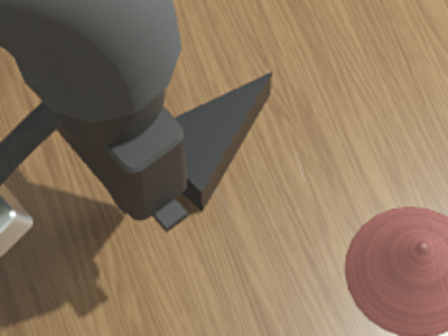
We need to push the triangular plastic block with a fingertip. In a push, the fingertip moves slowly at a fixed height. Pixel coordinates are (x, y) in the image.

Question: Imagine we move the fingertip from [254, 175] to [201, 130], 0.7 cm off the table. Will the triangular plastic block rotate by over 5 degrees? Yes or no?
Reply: Yes
